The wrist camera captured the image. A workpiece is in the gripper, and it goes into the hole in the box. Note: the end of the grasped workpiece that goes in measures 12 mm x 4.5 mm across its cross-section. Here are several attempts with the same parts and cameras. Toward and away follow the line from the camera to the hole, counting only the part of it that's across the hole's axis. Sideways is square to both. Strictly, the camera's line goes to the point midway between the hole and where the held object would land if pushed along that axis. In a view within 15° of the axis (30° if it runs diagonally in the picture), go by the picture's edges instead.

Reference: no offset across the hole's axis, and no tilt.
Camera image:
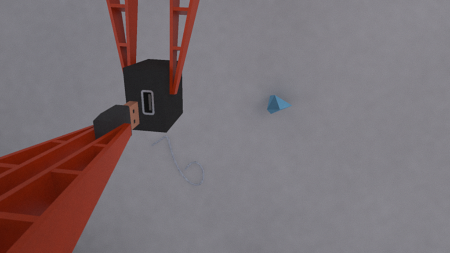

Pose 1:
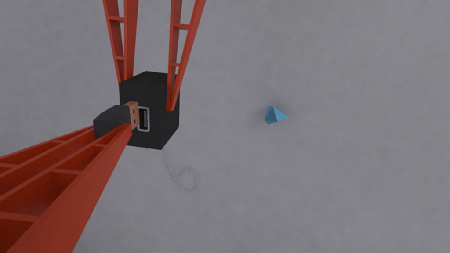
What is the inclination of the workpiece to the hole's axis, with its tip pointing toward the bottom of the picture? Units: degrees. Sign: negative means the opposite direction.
0

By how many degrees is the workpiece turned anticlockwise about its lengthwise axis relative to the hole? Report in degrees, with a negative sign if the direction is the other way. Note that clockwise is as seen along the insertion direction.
3

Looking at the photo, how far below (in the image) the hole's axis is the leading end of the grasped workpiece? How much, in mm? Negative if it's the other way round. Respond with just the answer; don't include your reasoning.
-7.2

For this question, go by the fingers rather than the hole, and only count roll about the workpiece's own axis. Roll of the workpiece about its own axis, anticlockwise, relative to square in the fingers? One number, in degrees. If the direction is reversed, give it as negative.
0
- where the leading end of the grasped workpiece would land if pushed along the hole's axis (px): (142, 107)

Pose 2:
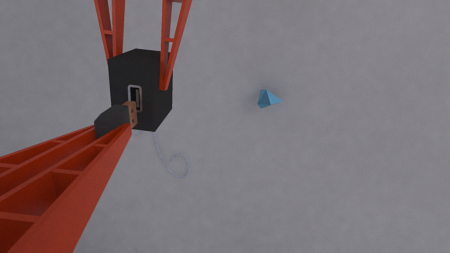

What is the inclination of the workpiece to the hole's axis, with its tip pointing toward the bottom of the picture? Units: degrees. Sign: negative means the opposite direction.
2

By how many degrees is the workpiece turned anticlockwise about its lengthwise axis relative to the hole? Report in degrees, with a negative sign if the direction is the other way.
4

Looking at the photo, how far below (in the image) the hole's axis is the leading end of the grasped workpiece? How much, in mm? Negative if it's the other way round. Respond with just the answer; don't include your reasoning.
5.7

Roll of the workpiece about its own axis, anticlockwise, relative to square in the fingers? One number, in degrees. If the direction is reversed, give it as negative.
0
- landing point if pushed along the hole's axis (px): (135, 109)

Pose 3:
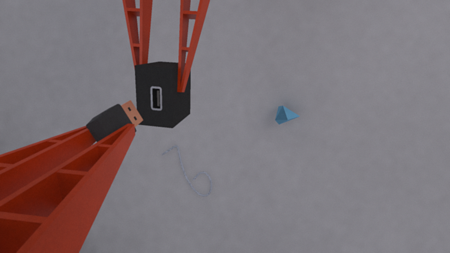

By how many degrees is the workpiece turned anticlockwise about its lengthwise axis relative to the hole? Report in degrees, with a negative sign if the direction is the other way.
29

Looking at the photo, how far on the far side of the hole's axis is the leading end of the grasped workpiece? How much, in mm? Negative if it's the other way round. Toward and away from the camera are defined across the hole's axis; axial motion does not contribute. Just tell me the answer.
0.8

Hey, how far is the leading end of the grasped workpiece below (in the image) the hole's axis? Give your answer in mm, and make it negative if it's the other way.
1.3

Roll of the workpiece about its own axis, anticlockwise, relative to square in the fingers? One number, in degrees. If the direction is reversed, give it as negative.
29
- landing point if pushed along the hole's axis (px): (156, 100)

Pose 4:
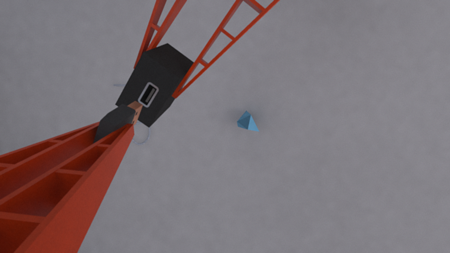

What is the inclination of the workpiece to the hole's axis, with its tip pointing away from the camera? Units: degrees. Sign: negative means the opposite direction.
3

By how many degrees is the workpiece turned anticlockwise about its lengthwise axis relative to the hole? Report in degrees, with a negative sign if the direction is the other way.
10

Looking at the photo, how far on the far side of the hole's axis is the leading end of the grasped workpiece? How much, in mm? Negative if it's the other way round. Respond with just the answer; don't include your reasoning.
3.1

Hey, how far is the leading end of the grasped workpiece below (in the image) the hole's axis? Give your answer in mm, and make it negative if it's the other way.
3.2

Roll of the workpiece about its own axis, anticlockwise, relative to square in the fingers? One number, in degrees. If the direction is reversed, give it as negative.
-23
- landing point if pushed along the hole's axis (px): (148, 102)

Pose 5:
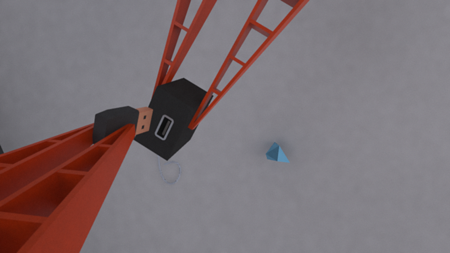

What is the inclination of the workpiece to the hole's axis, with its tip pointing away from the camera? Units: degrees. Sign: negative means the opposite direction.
-5

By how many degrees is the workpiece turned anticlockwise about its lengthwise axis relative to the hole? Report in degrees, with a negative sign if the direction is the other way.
13

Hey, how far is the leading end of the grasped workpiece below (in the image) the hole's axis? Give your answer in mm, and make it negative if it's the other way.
-8.5

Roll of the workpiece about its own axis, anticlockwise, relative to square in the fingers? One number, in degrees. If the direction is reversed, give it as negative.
-14
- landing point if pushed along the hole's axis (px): (159, 112)

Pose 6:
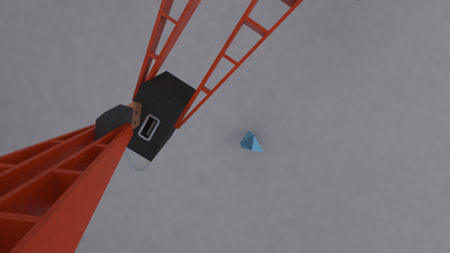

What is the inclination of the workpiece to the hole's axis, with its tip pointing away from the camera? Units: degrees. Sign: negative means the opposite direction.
-1

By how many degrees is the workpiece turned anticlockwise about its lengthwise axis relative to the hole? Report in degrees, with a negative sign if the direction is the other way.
19

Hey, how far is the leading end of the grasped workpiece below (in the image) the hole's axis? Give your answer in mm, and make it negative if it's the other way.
-9.7

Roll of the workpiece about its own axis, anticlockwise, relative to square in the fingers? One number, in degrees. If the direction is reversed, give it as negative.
-11
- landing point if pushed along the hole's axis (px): (136, 113)

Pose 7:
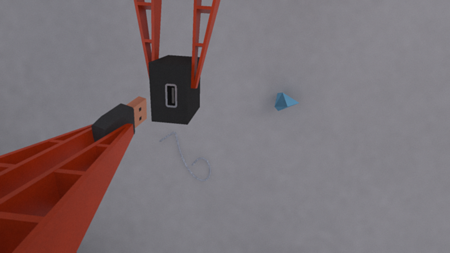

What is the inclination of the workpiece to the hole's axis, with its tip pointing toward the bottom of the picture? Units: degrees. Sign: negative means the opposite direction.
-10

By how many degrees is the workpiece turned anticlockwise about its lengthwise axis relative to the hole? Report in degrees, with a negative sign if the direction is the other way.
-8

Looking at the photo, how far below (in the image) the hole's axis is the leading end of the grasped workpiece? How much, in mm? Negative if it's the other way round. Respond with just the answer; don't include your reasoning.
-1.9

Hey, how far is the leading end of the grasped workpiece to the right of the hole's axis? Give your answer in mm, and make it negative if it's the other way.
-5.0

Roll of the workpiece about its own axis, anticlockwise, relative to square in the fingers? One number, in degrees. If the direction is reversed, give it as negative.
-8
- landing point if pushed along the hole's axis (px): (162, 92)
